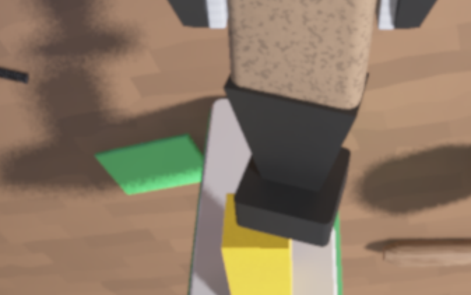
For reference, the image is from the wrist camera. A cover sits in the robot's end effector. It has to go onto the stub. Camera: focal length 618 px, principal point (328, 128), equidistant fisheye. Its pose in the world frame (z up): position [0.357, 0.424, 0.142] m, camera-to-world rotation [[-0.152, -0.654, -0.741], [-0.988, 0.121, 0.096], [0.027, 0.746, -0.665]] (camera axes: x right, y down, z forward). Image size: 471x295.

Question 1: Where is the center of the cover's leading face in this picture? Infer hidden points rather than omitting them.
(293, 199)

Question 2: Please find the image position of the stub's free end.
(256, 220)

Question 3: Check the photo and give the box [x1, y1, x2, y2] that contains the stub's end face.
[221, 192, 290, 248]

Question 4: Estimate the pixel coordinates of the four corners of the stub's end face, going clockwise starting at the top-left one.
(226, 192), (290, 193), (289, 248), (221, 248)

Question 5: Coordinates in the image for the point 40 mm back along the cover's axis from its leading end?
(298, 52)

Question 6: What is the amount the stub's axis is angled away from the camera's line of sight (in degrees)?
33°

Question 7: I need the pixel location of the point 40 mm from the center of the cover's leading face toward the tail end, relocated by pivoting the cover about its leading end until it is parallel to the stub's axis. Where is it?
(291, 52)

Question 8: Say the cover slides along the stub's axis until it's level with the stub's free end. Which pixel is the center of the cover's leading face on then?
(293, 215)

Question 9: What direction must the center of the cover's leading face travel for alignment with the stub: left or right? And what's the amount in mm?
Left, 7.9 mm

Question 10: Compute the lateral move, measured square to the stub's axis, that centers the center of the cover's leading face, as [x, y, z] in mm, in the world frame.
[1.5, 7.7, 1.2]

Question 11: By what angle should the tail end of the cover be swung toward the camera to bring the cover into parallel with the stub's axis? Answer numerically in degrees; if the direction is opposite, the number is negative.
0

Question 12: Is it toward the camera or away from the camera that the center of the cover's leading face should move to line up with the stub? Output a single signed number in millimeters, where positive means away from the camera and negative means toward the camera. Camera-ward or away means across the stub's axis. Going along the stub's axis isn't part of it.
-0.6

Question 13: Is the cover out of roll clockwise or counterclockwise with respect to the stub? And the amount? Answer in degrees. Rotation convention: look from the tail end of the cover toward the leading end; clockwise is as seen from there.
Clockwise, 15°

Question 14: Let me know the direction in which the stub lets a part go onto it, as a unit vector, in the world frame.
[-0.98, 0.19, 0.00]

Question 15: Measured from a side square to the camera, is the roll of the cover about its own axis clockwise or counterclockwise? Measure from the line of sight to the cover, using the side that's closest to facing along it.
Clockwise

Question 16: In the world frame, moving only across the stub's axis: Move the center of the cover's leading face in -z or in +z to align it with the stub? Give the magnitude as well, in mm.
+z, 1.2 mm

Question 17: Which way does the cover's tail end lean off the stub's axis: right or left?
Right

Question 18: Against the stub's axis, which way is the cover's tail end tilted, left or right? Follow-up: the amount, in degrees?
Right, 2°
